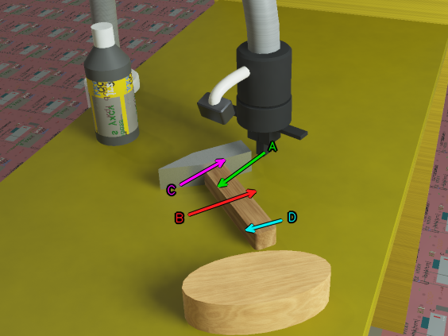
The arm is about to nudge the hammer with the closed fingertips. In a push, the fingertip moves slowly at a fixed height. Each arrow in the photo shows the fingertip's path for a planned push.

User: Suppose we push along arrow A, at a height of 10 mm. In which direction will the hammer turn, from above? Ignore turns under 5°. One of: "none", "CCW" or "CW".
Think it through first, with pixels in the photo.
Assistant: The push goes from [264, 153] to [219, 185].
In the photo, it goes mostly left.
The center of mass is at [214, 167].
The push's line passes below the center of mass.
Pushing left, below the center of mass, turns it clockwise.
Answer: CW
